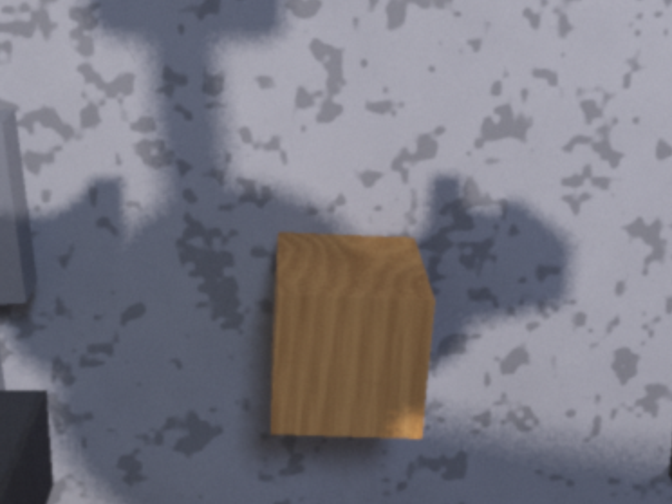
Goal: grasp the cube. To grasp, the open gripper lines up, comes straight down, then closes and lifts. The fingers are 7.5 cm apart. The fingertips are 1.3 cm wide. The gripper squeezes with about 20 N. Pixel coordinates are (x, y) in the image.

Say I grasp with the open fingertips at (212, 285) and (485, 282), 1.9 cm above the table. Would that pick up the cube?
Yes
